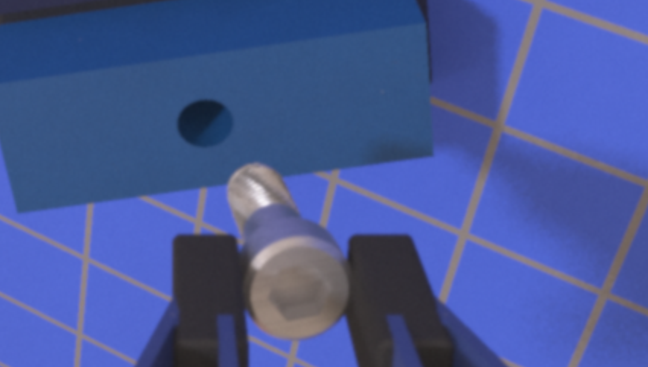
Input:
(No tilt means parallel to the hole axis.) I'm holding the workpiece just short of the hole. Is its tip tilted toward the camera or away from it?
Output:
Away from the camera.

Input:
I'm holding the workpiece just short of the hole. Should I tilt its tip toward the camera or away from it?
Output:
Toward the camera.

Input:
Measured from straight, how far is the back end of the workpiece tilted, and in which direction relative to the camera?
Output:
14°, toward the camera

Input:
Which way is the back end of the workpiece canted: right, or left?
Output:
It's canted right.

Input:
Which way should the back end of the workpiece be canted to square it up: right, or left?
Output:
It should be canted left.

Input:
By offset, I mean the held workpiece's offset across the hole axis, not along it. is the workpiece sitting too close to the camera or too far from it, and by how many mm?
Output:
too close to the camera, 5.7 mm

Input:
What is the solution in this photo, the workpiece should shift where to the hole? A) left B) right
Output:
A

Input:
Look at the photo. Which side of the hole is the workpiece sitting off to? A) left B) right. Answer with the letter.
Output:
B

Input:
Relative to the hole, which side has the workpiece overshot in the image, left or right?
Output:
Right
